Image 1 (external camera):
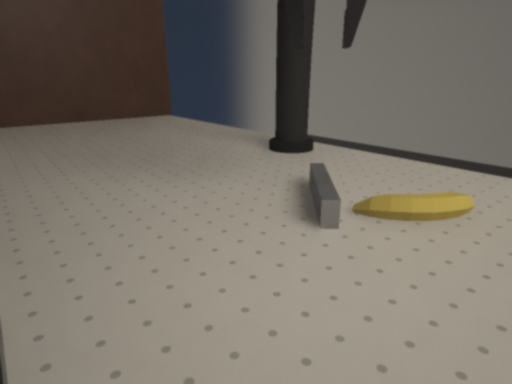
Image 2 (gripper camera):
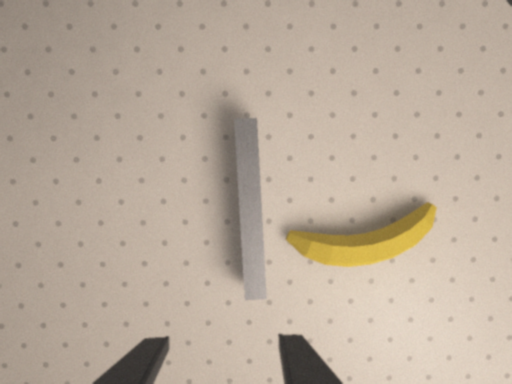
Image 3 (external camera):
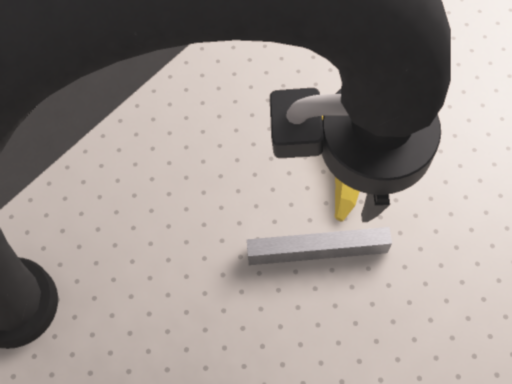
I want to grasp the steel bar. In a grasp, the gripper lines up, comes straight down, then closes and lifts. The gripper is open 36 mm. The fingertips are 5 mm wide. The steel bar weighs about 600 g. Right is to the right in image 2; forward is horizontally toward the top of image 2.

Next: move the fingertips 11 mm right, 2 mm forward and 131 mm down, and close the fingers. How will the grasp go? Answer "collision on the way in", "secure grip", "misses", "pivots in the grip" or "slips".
misses

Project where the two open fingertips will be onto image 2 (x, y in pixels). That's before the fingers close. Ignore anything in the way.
[231, 240] and [277, 240]
